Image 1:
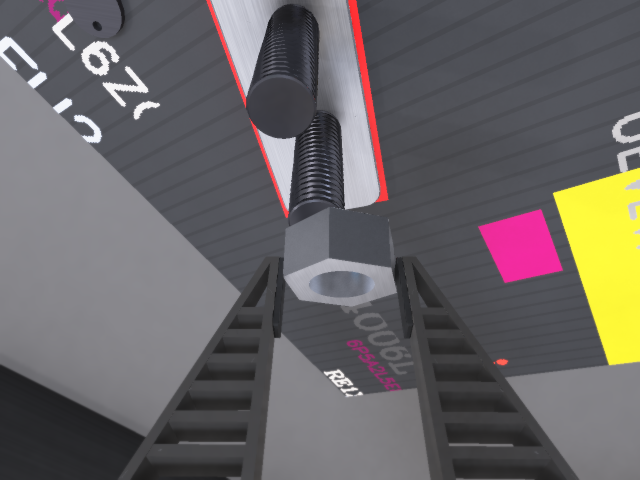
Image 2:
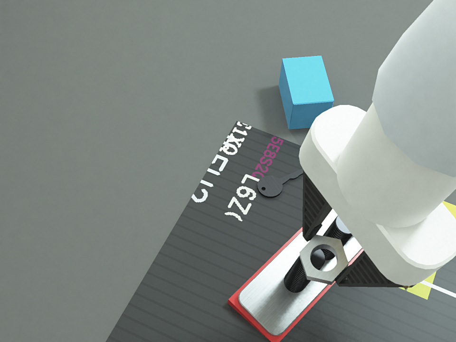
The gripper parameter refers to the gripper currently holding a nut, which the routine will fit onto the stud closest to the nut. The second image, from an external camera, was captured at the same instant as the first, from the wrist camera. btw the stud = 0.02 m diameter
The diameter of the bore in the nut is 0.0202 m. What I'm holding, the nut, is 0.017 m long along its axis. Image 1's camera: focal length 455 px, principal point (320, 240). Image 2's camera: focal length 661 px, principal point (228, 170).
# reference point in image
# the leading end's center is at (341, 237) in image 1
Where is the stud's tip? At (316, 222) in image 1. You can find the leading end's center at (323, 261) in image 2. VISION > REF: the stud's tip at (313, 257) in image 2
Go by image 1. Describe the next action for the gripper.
Tilt the nut's rear end 18° toward the camera, pivoting on its leading end. Shift the nut 8.2 mm left and 0.7 mm away from the camera. Then push it straight on.
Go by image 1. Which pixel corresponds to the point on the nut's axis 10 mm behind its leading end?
(341, 264)
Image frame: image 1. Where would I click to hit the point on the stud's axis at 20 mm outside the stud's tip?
(315, 265)
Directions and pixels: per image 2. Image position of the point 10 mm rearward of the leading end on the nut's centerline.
(323, 259)
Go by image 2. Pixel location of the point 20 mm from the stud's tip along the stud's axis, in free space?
(320, 247)
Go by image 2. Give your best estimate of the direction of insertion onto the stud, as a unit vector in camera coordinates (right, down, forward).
[-0.15, 0.46, 0.88]
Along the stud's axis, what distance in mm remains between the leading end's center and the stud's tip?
7.9 mm
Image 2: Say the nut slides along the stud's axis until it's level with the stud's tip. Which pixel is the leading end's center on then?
(320, 265)
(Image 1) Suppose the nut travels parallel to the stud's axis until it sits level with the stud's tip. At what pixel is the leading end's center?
(340, 221)
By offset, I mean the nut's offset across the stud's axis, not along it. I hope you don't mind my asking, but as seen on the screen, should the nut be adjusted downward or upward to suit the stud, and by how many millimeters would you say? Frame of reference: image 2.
Upward, 6.4 mm
